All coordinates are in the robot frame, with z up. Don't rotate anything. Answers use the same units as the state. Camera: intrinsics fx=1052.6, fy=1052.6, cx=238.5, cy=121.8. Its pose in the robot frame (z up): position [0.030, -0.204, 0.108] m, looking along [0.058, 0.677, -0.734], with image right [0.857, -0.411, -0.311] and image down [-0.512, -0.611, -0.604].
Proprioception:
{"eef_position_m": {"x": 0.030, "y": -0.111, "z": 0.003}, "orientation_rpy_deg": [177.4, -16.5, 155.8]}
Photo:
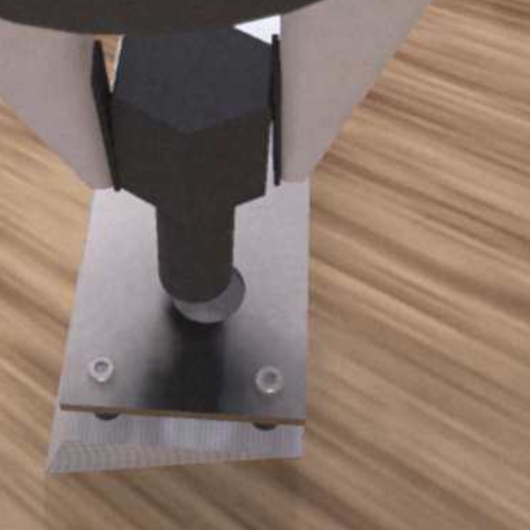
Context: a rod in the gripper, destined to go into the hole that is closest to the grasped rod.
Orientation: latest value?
[177.4, -16.5, 155.8]

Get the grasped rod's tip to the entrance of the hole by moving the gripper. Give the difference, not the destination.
{"x": 0.000, "y": 0.000, "z": -0.006}
